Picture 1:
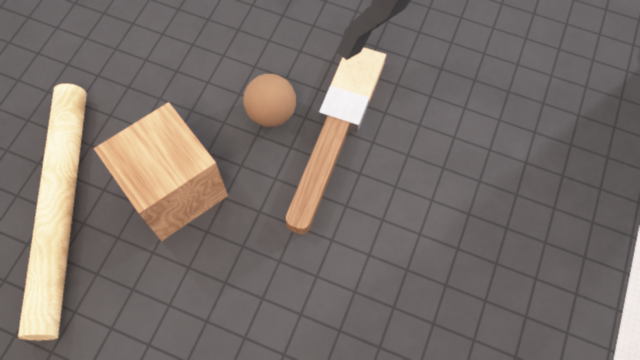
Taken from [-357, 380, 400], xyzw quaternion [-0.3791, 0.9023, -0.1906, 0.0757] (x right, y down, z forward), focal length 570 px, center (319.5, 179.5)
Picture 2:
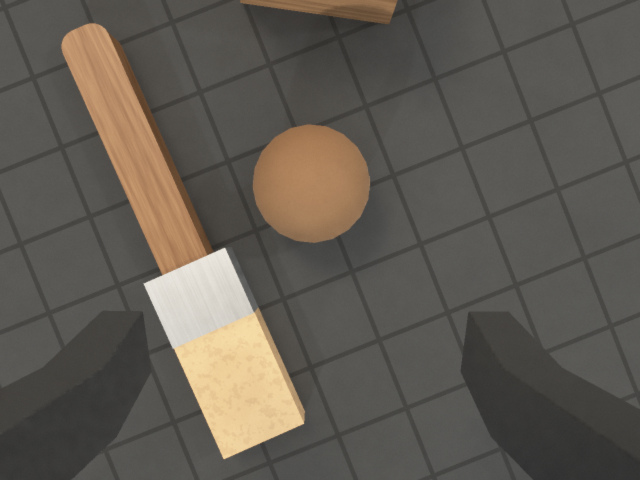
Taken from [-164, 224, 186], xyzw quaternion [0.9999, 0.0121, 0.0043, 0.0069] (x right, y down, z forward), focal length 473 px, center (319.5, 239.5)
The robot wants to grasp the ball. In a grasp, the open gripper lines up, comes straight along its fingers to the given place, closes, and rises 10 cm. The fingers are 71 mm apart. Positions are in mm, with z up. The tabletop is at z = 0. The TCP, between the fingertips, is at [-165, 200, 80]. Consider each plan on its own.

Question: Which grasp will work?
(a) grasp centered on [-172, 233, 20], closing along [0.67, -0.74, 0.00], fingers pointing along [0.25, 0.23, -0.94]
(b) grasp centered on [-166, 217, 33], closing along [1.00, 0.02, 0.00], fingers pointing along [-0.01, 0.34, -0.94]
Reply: (a)

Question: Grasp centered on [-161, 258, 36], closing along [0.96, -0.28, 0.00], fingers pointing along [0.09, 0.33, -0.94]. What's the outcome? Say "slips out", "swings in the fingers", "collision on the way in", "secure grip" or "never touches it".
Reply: slips out

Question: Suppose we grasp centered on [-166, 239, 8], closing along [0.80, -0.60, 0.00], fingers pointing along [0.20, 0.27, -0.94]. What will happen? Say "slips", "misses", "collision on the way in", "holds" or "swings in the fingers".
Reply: holds
